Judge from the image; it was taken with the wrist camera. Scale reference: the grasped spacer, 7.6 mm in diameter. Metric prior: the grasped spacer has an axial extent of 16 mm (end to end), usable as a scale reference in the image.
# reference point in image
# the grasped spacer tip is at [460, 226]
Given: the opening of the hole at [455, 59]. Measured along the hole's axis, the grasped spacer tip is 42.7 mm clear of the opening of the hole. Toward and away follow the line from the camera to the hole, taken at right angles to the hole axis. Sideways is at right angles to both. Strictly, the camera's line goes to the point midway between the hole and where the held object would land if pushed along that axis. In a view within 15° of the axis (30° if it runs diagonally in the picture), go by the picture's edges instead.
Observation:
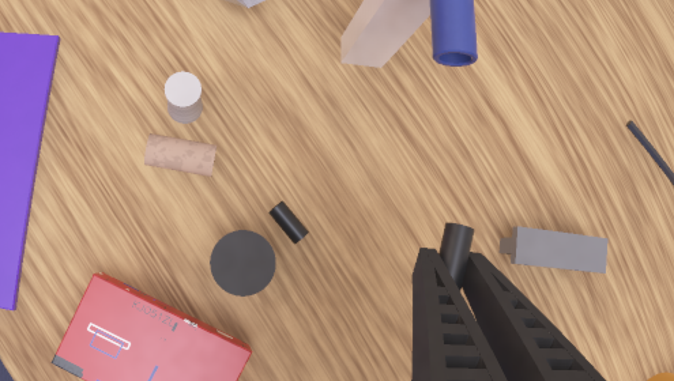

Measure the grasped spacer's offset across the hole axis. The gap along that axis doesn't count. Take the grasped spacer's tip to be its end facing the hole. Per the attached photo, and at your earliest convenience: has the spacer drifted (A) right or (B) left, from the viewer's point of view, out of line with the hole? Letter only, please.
A

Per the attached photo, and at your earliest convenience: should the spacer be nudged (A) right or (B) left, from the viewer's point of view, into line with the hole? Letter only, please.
B
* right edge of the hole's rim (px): [471, 59]
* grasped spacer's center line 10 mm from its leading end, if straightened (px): [457, 267]
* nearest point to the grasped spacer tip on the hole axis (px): [454, 226]
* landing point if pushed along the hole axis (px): [460, 58]
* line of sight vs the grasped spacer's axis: 82 degrees
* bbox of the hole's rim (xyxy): [439, 53, 471, 64]

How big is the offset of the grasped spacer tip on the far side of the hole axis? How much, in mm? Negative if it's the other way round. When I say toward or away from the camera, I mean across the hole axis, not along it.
-0.8
